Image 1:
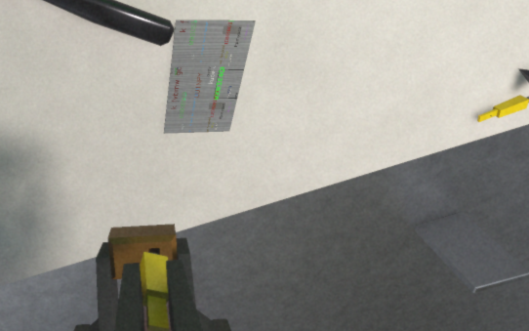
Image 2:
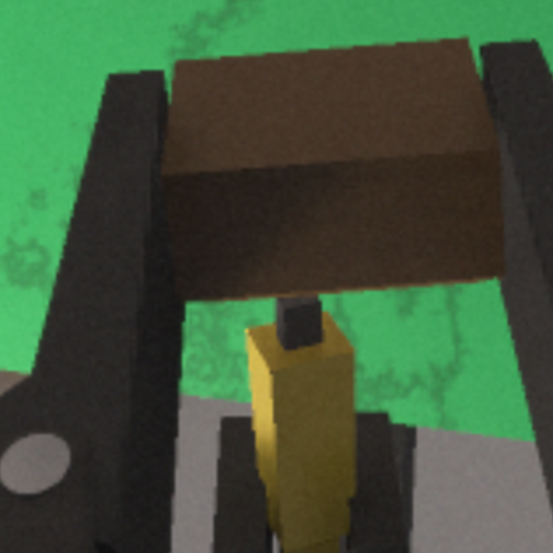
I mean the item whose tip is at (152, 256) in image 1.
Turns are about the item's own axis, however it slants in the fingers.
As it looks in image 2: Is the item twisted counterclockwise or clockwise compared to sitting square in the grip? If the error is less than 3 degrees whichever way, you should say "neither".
Counterclockwise
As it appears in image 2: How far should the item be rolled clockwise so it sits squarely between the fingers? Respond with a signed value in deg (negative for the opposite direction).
+19
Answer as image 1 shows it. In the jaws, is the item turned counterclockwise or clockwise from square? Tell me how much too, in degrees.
19 degrees clockwise
